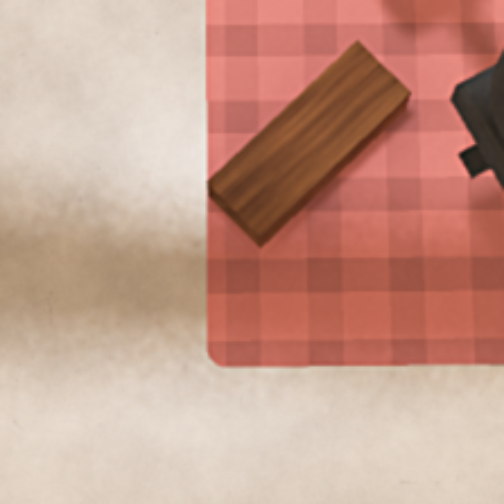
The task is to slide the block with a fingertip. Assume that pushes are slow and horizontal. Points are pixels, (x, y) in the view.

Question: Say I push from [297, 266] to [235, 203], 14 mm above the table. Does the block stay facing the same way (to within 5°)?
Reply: No.
